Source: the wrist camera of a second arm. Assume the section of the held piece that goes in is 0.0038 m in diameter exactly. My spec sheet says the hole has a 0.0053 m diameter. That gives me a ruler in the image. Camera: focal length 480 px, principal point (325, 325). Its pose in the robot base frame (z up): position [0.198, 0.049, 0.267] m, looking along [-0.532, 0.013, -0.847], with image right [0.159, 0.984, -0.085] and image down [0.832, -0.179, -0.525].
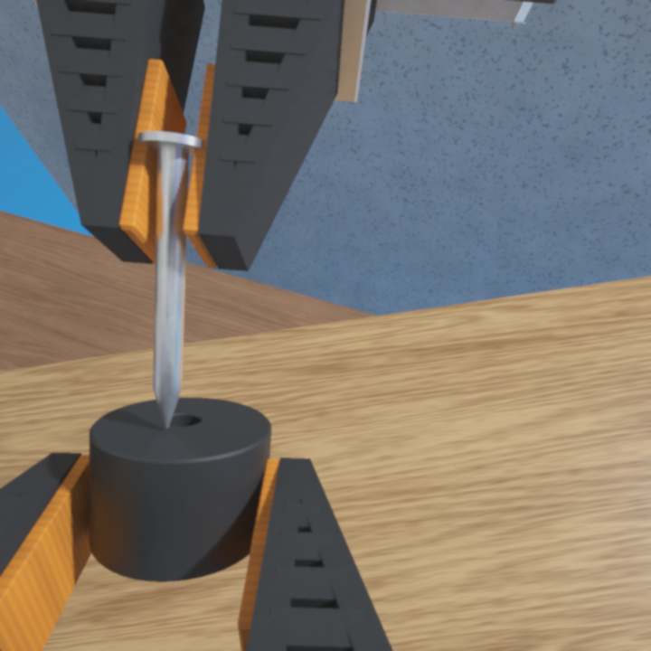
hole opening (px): (182, 419)
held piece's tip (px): (166, 427)
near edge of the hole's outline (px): (182, 425)
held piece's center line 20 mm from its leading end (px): (170, 282)
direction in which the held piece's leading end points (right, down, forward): [-0.07, 0.99, 0.15]
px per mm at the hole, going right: 7.1
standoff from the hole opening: 0.5 mm
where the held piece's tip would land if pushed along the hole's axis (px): (166, 431)

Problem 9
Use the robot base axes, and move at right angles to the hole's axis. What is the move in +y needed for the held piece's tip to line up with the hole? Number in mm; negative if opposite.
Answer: 1.0

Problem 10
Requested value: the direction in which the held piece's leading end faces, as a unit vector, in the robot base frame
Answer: [0.73, -0.25, -0.64]

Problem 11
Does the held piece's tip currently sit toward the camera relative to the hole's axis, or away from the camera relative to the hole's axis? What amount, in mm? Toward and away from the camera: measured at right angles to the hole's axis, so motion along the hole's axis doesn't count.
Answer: toward, 4.4 mm

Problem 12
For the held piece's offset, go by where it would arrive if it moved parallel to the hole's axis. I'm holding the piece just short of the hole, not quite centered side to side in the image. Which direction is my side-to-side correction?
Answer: Rightward.

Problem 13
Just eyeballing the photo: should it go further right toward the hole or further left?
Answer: It should go further right.

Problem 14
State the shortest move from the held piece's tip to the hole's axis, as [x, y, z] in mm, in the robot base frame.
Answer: [-3.0, 1.0, -3.8]
